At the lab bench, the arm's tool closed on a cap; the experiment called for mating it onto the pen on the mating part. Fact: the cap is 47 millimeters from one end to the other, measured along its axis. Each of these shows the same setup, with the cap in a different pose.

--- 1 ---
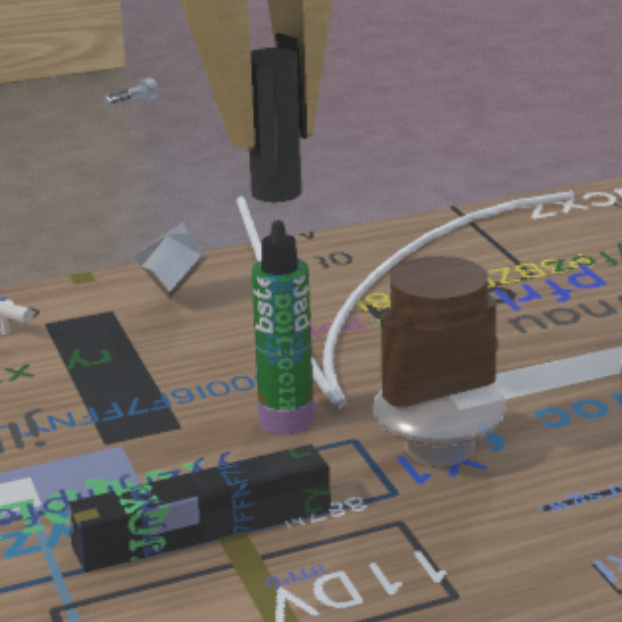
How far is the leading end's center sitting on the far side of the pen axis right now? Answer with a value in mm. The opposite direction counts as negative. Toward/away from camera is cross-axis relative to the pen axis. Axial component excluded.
0.0
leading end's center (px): (276, 193)
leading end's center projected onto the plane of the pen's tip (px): (277, 222)
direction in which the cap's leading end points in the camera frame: [0.01, 0.92, 0.39]
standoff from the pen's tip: 10.4 mm

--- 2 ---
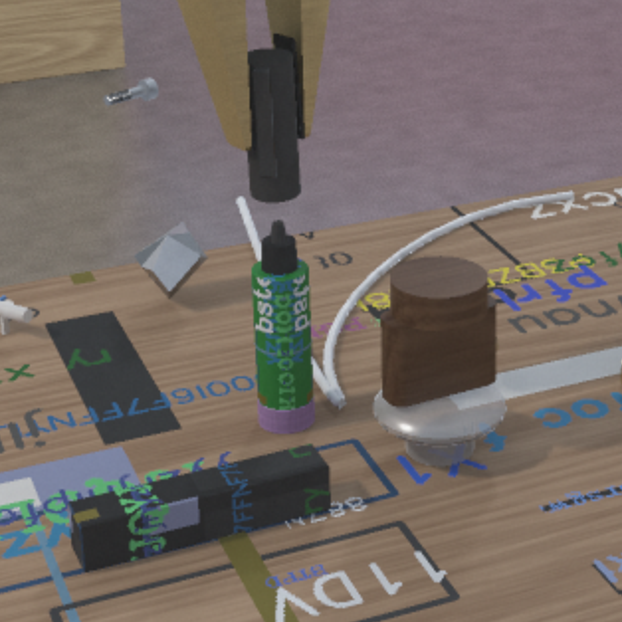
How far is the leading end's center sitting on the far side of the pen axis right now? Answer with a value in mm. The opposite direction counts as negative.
0.5
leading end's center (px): (275, 193)
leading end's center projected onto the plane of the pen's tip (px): (277, 221)
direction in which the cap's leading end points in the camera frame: [0.03, 0.92, 0.40]
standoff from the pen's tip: 10.2 mm

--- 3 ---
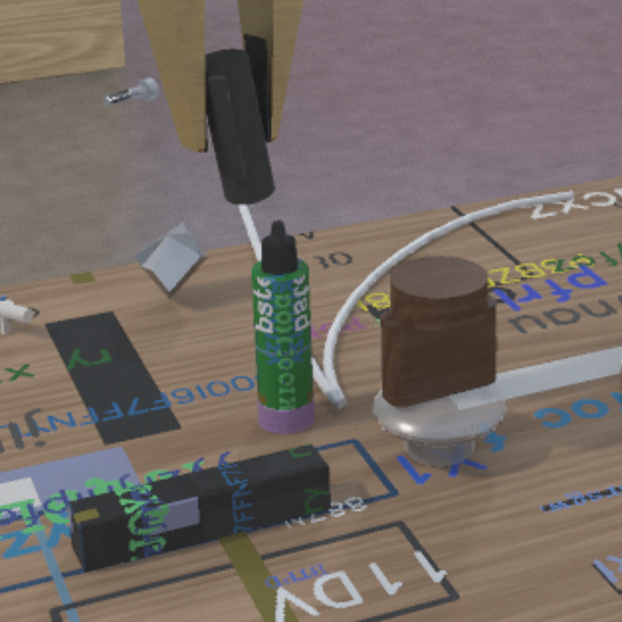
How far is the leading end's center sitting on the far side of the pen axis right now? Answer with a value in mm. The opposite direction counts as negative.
-5.4
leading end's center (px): (250, 193)
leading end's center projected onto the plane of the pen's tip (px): (252, 230)
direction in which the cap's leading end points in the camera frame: [0.14, 0.87, 0.46]
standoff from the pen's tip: 13.1 mm

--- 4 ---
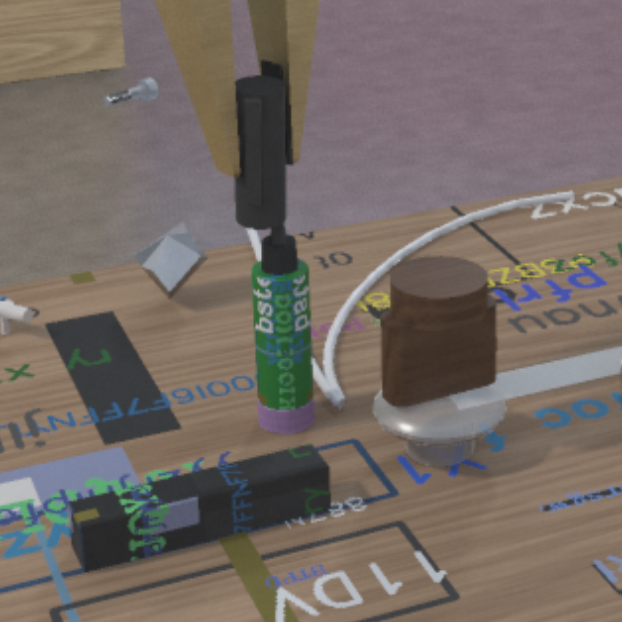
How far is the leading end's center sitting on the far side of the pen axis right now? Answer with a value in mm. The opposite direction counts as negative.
-1.1
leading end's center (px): (261, 218)
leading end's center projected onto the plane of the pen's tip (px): (261, 224)
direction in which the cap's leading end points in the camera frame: [-0.03, 0.90, 0.43]
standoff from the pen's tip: 2.1 mm

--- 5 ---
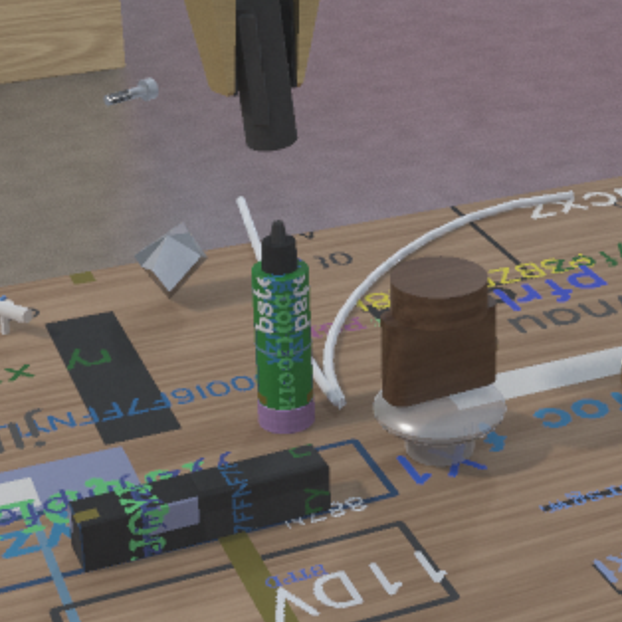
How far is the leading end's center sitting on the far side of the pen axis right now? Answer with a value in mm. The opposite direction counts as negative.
-5.5
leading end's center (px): (272, 141)
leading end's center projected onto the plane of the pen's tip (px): (276, 229)
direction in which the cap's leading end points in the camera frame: [0.09, 0.90, 0.42]
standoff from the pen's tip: 30.6 mm

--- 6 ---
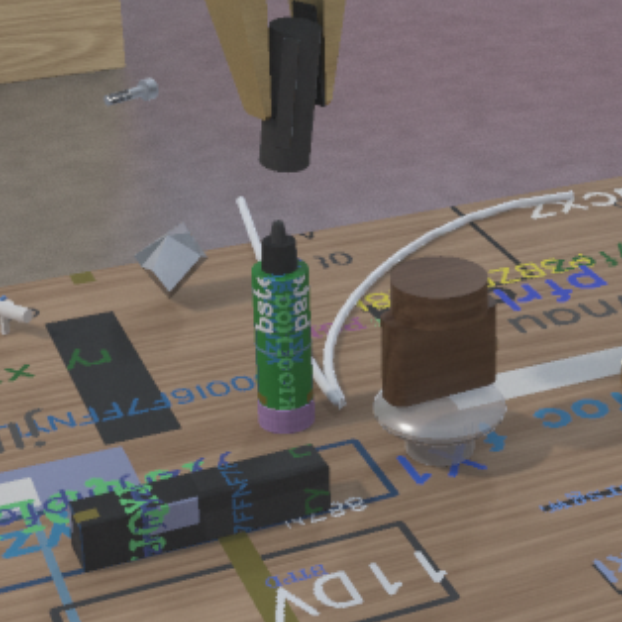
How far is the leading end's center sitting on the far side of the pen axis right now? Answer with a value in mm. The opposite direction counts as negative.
1.6
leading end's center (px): (284, 162)
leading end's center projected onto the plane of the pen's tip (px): (286, 220)
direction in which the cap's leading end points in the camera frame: [-0.11, 0.90, 0.42]
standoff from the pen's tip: 20.4 mm
